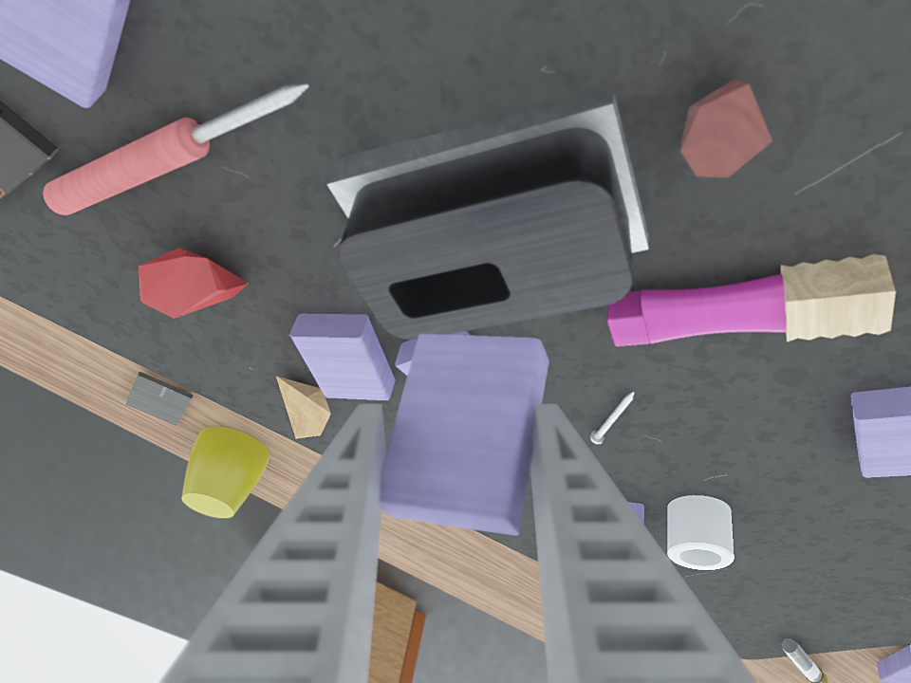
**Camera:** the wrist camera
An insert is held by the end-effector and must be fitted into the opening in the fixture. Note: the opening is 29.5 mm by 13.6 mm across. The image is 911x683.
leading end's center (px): x=483, y=348
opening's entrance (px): x=448, y=292
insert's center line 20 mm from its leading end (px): x=462, y=438
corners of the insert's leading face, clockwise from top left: x=416, y=333, x=539, y=338, x=550, y=363, x=433, y=358
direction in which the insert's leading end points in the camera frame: [0.21, -0.86, 0.46]
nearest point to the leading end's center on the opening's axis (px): x=434, y=382
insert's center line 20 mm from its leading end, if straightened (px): x=474, y=429

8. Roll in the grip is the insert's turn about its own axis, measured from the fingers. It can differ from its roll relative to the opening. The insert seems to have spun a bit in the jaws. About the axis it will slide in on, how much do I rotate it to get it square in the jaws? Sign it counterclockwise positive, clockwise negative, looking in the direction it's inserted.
-17.7°

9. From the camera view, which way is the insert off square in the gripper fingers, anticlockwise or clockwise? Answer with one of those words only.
anticlockwise

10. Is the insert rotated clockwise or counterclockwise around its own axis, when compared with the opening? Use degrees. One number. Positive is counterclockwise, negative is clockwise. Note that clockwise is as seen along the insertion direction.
-5.8

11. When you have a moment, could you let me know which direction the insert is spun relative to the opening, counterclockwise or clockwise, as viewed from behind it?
Clockwise

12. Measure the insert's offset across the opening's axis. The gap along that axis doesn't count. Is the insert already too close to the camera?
Yes

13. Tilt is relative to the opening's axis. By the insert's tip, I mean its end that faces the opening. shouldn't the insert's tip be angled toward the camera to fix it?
no

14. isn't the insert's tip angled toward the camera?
yes

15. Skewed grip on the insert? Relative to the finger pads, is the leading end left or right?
right

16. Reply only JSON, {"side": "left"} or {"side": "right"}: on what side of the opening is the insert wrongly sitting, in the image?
{"side": "right"}

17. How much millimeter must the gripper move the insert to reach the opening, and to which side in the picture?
9.3 mm to the left

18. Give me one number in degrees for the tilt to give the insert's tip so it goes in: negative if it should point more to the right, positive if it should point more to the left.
+5.6°
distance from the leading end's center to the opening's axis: 16.6 mm
